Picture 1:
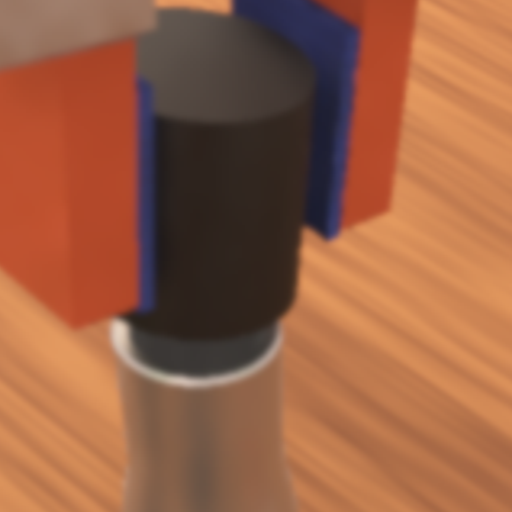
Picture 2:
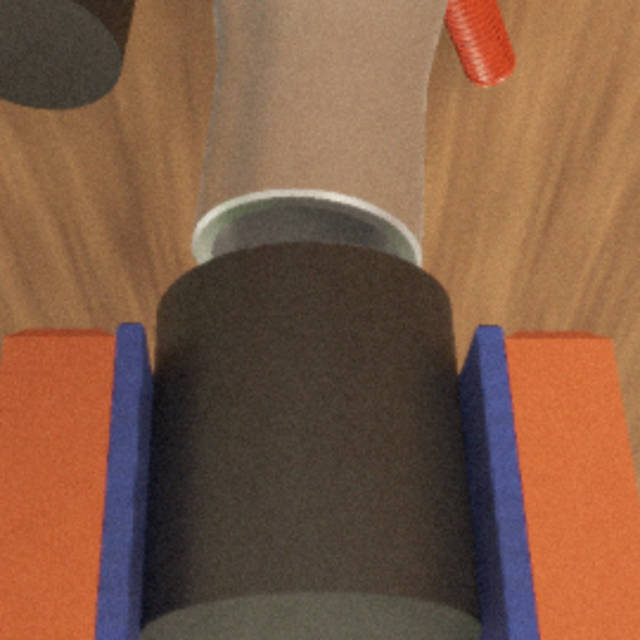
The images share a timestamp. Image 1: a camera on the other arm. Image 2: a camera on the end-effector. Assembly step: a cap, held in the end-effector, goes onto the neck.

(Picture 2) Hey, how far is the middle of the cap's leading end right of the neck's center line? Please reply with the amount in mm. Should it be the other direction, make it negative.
0.3

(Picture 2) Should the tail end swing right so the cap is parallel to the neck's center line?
no

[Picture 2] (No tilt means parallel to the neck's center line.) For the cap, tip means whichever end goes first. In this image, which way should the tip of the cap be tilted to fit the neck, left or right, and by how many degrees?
Right, 5.4 degrees

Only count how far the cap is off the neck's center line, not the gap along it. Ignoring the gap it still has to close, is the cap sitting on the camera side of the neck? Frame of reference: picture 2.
Yes

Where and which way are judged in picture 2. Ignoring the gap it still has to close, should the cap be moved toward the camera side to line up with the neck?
No
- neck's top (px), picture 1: [197, 326]
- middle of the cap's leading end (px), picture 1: [192, 279]
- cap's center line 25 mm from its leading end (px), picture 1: [196, 68]
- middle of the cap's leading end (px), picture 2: [304, 318]
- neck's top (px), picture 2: [305, 260]
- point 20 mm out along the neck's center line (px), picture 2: [285, 483]
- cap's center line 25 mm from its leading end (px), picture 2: [310, 628]
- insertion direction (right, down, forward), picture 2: [0.07, -0.85, 0.52]
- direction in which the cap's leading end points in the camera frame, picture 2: [-0.02, -0.86, 0.51]
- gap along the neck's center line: 6.0 mm
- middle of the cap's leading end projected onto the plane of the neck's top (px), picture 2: [309, 256]
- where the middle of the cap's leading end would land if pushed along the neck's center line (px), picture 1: [195, 321]
